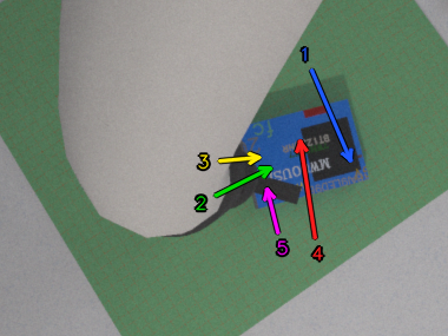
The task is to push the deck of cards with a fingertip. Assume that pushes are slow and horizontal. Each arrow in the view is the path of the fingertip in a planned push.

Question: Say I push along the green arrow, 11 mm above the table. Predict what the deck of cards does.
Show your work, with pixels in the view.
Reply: The push goes from [215, 195] to [270, 168].
In the view, it goes mostly right.
The center of mass is at [302, 153].
The push's line passes through the center of mass.
Pushing right, through the center of mass, slides it with almost no turn.
Answer: It slides along with almost no turn.
